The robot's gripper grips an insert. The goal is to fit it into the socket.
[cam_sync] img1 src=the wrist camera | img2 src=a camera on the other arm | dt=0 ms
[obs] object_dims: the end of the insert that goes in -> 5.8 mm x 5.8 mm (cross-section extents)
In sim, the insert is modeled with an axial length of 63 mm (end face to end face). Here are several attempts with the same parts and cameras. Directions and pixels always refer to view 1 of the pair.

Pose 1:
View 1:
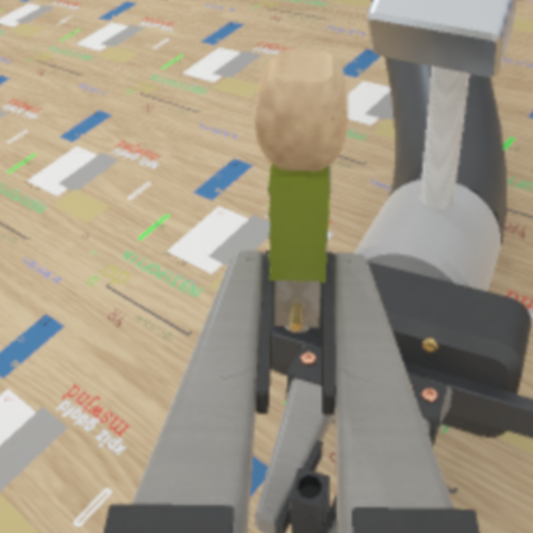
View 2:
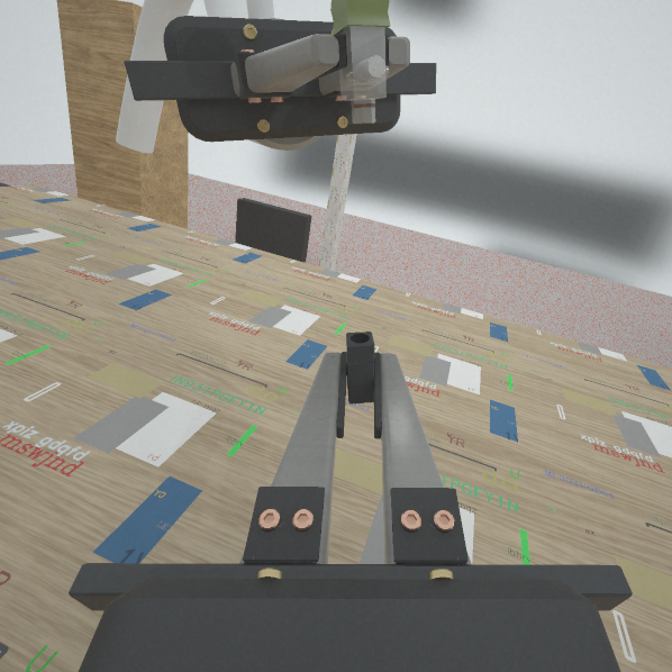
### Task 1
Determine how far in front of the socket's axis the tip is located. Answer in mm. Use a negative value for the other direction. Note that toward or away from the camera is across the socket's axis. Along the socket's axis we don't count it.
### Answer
-1

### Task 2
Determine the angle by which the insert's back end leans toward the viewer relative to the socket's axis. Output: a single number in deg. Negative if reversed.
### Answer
1

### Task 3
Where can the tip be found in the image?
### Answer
(297, 321)

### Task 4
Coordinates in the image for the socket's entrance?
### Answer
(309, 486)

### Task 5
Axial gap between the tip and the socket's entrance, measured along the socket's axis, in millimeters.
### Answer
67 mm

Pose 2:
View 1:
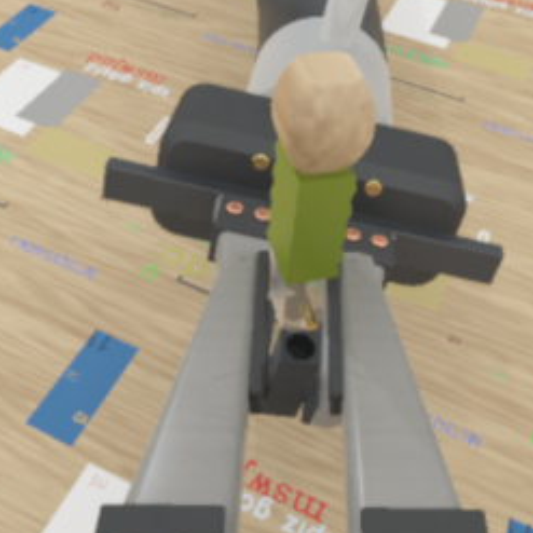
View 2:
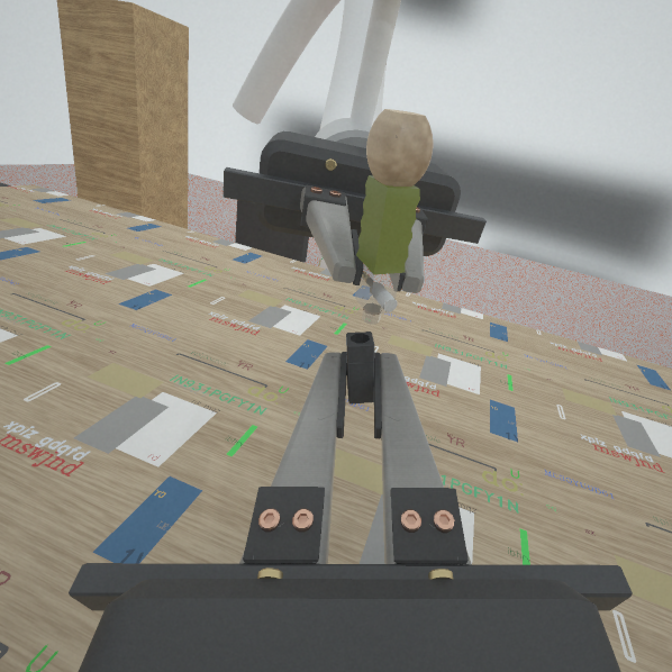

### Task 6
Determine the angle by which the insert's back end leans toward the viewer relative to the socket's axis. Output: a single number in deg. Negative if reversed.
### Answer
-3

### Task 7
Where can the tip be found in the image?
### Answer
(291, 321)

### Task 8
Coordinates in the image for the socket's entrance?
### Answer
(300, 346)

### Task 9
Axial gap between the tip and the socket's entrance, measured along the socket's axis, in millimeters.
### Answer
8 mm

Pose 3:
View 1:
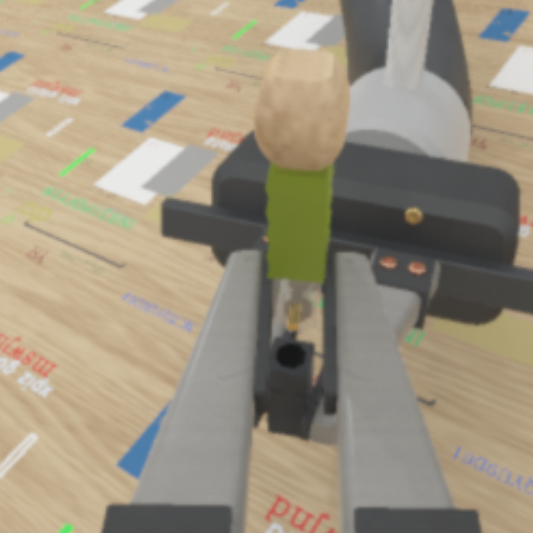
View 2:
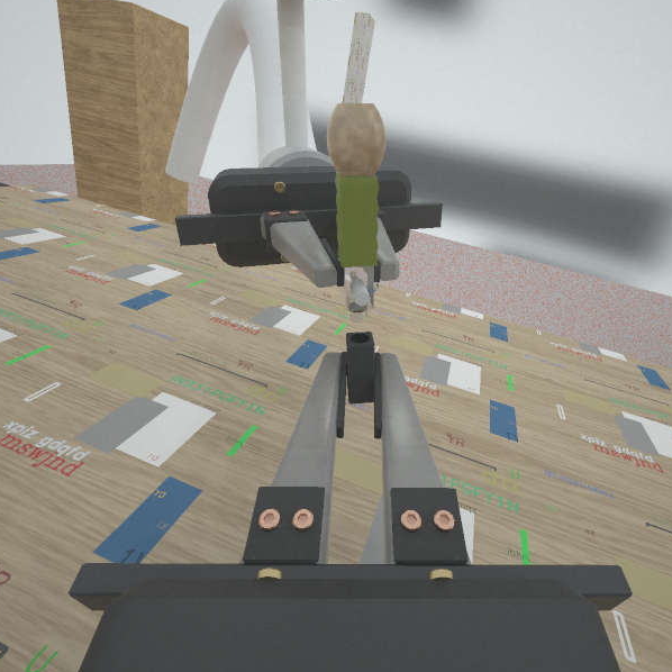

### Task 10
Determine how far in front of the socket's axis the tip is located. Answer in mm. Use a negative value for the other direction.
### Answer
-2

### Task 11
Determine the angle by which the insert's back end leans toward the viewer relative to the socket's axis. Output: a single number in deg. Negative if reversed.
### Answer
0

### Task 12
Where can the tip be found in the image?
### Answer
(297, 322)

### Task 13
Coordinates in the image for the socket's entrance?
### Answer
(290, 355)

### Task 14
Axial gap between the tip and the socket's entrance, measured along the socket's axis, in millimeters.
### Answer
9 mm
